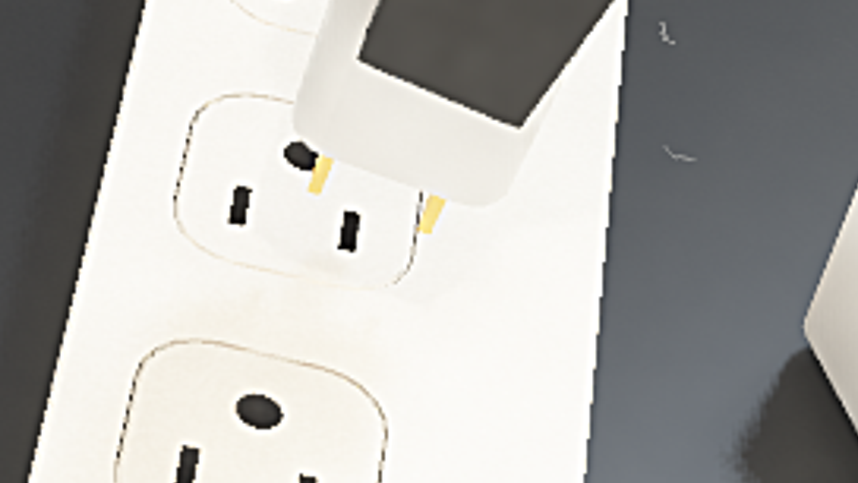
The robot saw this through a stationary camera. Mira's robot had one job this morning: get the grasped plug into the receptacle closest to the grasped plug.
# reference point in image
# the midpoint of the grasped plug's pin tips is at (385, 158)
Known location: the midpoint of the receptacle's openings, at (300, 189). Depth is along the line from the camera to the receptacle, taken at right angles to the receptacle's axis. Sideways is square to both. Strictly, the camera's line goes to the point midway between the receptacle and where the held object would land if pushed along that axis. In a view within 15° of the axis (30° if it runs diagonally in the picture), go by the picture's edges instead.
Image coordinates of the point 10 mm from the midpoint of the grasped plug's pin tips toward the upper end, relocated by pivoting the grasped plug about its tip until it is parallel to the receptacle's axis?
(403, 93)
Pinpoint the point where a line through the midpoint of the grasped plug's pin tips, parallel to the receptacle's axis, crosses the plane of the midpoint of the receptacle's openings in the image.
(362, 238)
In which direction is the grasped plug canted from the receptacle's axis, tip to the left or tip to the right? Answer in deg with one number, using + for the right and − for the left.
-4.6
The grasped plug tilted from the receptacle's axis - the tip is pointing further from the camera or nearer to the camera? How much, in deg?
12.6° further
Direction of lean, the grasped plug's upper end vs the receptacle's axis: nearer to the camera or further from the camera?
nearer
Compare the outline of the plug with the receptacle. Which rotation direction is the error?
Clockwise
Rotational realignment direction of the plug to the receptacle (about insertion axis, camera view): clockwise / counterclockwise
counterclockwise
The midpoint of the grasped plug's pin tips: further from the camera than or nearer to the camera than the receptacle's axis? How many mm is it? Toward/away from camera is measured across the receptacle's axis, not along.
5.4 mm nearer
